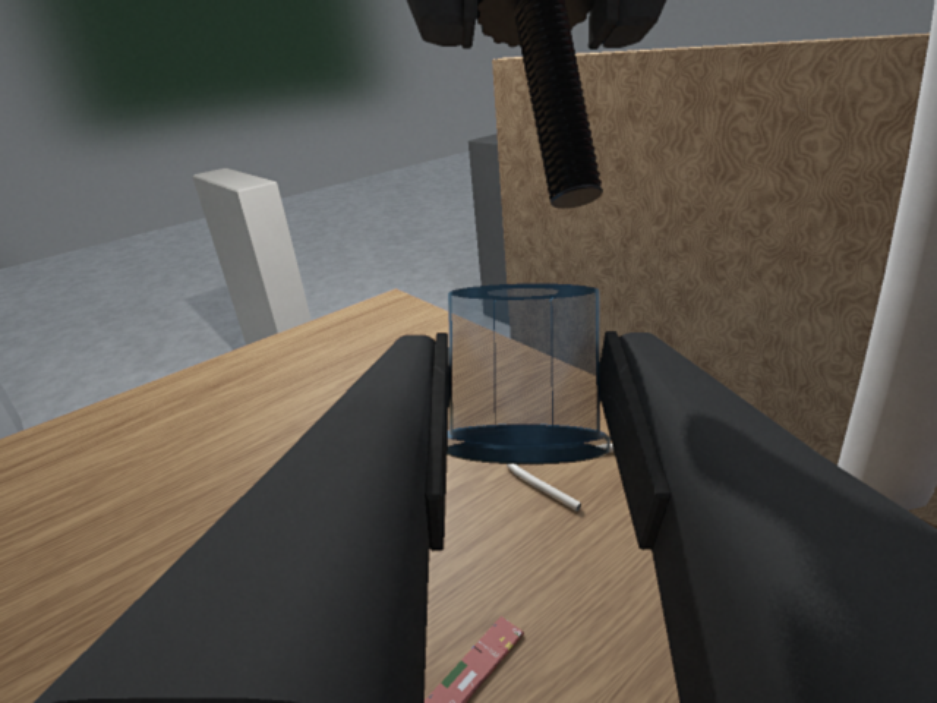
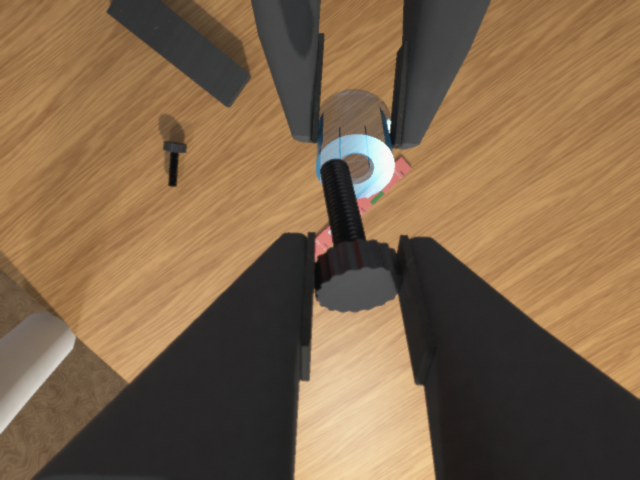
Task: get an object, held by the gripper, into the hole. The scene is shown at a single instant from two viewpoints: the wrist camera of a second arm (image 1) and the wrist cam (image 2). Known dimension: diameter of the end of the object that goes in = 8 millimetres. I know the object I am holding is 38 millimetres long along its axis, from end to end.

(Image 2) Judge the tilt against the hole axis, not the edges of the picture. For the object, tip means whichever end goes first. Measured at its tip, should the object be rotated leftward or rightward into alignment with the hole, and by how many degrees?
Rightward, 8°

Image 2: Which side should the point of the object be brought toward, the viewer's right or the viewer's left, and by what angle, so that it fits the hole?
The viewer's right, 8°

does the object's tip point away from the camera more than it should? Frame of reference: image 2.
no

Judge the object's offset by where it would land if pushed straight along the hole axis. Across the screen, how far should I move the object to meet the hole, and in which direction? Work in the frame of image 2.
5.9 mm to the right

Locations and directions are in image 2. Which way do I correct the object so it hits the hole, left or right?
right

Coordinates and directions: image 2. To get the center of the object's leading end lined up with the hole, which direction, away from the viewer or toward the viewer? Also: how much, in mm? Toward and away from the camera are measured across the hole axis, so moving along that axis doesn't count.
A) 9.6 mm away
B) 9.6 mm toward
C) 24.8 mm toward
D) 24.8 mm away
A

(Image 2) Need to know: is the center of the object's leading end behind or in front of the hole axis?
in front

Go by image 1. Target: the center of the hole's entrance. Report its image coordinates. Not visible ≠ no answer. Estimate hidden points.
(522, 292)

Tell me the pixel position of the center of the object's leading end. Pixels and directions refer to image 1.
(576, 199)

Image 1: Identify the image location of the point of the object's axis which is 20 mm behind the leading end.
(552, 72)

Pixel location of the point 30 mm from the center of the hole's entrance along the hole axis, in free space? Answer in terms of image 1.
(521, 106)

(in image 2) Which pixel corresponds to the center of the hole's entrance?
(354, 168)

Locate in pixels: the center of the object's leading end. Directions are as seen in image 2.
(334, 168)

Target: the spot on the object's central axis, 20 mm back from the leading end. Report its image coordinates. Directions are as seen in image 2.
(346, 226)

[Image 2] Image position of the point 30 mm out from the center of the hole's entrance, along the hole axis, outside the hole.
(359, 239)

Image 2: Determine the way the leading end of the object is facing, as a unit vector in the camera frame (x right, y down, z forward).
[-0.12, -0.80, 0.58]

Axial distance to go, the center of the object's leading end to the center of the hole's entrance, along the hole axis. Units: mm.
12.6 mm

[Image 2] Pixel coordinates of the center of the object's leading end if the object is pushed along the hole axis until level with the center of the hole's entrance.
(334, 142)

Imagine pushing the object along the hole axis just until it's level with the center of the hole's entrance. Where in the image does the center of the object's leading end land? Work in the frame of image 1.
(577, 285)
